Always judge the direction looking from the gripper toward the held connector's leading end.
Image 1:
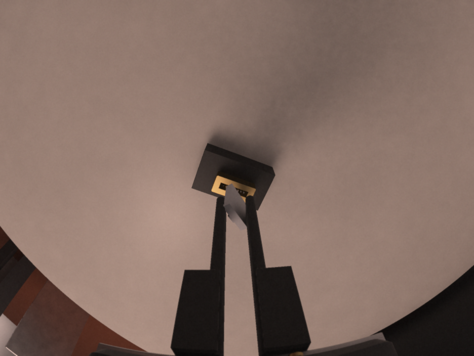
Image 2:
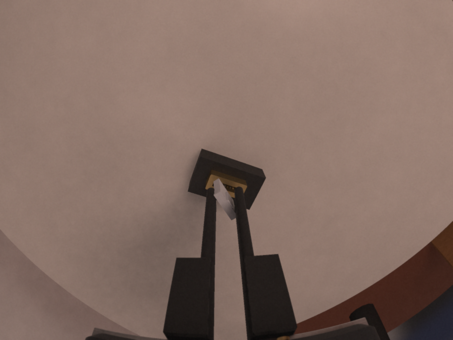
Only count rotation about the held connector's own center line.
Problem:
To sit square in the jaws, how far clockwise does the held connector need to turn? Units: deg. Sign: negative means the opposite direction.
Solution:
28.8
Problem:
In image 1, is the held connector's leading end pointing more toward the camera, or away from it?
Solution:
away
